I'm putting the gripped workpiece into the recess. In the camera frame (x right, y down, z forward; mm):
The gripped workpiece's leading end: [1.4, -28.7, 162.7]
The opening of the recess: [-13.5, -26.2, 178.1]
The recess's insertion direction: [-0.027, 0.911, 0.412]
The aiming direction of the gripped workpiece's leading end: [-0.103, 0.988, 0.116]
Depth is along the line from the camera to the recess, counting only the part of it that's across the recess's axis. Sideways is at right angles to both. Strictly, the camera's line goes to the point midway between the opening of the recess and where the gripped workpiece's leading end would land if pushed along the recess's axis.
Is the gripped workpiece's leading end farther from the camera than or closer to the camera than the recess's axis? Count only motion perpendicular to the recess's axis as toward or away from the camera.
closer
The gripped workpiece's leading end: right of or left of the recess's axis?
right
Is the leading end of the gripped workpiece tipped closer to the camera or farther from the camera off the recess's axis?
closer
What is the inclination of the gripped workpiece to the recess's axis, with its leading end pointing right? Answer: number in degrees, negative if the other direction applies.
-5.0
